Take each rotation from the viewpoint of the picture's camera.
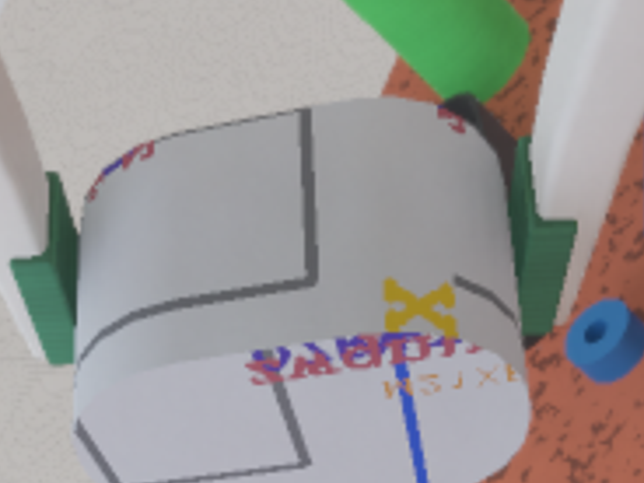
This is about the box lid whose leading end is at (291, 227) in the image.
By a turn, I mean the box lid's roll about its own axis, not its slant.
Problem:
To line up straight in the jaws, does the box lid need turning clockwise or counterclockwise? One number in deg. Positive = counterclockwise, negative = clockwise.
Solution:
-8
